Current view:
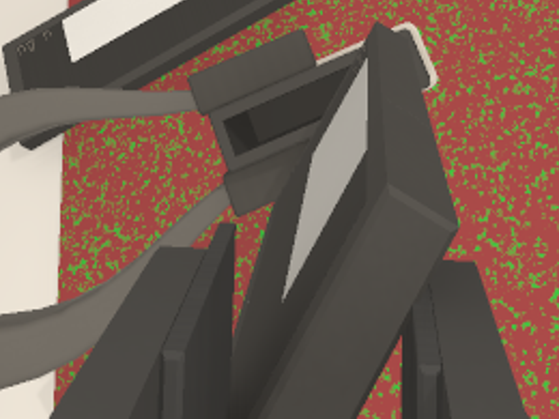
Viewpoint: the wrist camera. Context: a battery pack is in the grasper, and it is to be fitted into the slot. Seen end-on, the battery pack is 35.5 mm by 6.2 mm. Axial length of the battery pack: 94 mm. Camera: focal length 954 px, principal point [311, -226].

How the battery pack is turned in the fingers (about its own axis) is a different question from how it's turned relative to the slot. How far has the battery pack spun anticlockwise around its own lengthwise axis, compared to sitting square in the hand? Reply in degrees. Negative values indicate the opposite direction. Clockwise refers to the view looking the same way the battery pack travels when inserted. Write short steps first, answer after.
Across its tip, its midline runs from [327, 113] to [353, 129]
Square in the fingers, that would run from [325, 120] to [355, 122]
So it's rolled about 28° clockwise
Answer: -28

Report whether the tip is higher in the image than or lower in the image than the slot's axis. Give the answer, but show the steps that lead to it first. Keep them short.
Tip at [340, 121], slot at [318, 99]
Gap along the axis ≈ 13.3 mm
Pushed straight in, it lands at [346, 115]
Its miss has a component of 15.6 px toward the bottom of the picture
Scale that way ≈ 5.74 px/mm
Offset = 15.6 / 5.74 = 2.7 mm
Answer: lower

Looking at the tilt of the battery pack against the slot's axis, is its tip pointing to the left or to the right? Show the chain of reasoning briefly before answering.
Tip at [340, 121]
50 mm back along its center line: [328, 221]
If it were straight, that would be at [304, 155]
The difference has a component of 23.2 px to the right
At about 8.34 px/mm, that's 23.2 / 8.34 = 2.8 mm
Its rear end leans asin(2.8 / 50) = 3° that way, so its tip points to the left
Answer: left

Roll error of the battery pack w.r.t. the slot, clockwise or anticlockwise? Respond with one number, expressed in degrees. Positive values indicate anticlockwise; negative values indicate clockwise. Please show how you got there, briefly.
Across its tip, its midline runs from [327, 113] to [353, 129]
Matched to the slot, that would run from [334, 107] to [346, 136]
So it's rolled about 37° anticlockwise
Answer: 37

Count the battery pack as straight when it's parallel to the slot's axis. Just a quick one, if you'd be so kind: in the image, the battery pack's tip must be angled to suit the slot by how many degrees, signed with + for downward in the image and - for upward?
+8°

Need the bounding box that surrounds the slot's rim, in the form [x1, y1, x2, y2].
[222, 43, 415, 156]

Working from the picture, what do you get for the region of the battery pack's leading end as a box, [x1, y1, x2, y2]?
[276, 24, 403, 220]

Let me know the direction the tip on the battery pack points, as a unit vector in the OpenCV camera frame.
[0.06, 0.13, 0.99]
